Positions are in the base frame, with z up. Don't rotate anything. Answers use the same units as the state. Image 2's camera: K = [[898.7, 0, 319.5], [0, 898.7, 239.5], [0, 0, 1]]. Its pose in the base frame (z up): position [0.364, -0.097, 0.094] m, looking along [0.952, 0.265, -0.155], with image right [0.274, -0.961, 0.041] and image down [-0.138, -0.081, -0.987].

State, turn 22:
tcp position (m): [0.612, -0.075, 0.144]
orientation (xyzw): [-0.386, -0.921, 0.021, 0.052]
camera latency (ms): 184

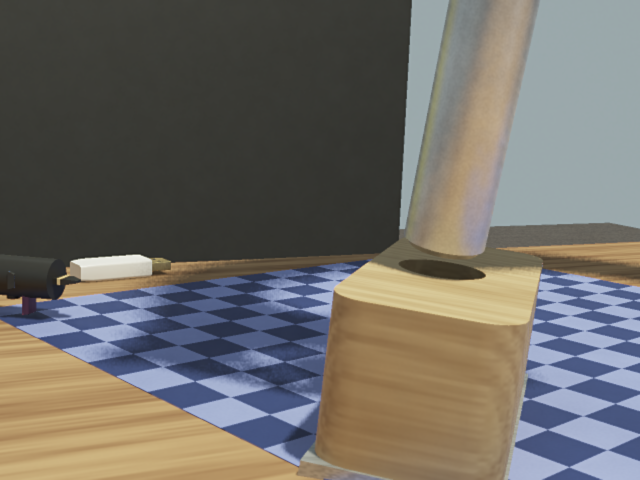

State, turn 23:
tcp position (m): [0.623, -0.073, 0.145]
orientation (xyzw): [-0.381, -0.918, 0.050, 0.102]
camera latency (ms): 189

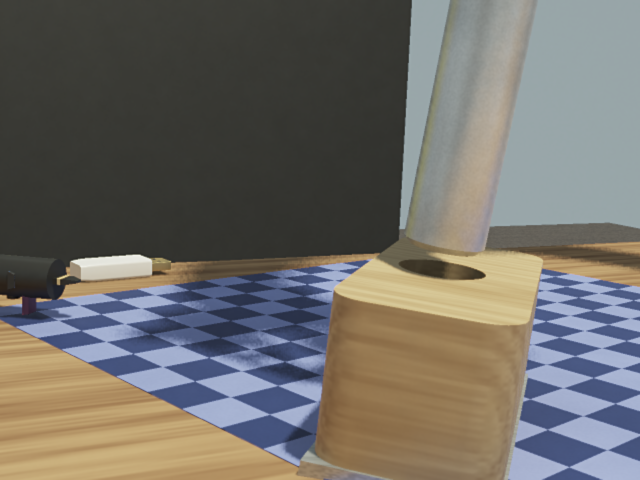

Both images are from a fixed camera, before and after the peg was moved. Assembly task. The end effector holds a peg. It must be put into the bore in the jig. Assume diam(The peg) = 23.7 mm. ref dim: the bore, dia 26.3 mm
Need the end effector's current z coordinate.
0.145 m

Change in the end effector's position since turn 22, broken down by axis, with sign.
[0.011, 0.002, 0.001]
